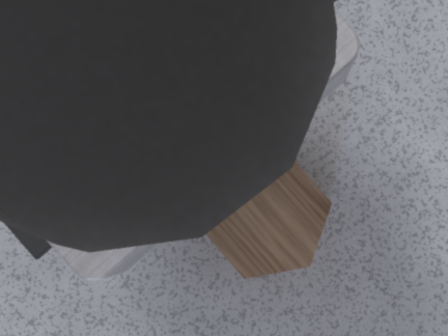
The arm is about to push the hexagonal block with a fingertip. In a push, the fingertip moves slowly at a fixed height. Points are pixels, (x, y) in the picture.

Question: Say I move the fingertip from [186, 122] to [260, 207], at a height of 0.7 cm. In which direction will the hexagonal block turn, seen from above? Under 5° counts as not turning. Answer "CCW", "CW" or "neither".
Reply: neither
